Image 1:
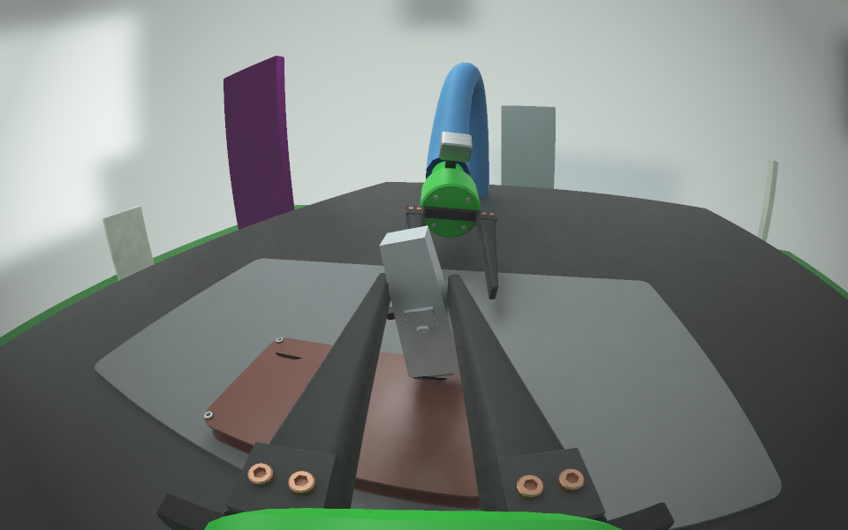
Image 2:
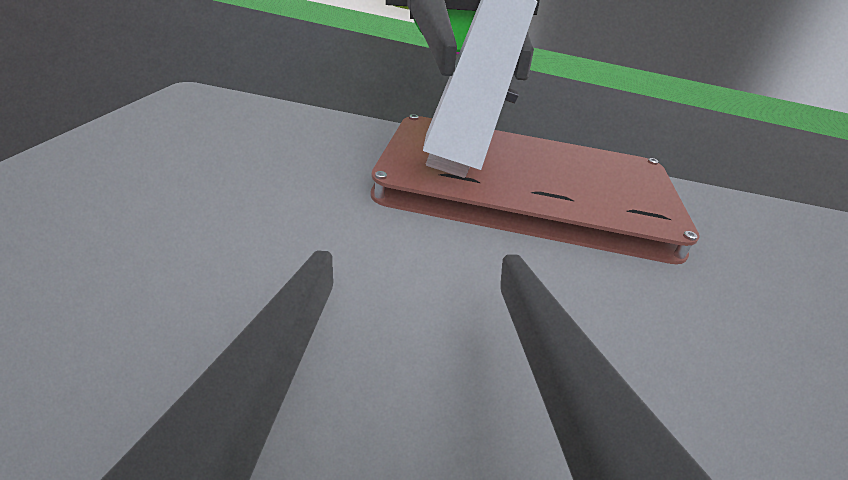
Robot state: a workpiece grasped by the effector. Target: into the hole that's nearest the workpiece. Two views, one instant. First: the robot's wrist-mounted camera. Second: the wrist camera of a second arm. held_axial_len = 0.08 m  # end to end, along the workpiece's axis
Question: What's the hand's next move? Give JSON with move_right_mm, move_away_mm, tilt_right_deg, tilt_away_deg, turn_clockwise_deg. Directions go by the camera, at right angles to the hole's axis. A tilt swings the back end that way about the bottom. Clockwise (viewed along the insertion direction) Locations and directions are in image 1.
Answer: {"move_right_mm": -7.4, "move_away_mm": 0.2, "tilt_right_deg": 11, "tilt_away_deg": 2, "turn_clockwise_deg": 5}
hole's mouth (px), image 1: [427, 378]
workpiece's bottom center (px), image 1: [441, 374]
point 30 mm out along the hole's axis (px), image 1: [426, 333]
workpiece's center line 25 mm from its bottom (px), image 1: [431, 339]
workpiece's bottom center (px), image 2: [445, 170]
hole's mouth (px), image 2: [459, 177]
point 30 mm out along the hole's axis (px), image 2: [470, 118]
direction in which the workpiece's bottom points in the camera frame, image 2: [-0.30, 0.79, 0.53]
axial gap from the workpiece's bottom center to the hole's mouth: 3 mm
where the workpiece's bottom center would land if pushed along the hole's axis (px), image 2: [444, 175]
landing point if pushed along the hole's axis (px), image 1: [441, 378]
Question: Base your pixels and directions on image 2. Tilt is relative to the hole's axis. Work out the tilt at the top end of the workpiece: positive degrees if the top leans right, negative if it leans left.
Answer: +10°
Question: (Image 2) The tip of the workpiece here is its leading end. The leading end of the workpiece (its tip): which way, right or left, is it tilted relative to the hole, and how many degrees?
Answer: Left, 10°
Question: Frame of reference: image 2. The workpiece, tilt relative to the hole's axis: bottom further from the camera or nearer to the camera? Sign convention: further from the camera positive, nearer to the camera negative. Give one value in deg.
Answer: -4
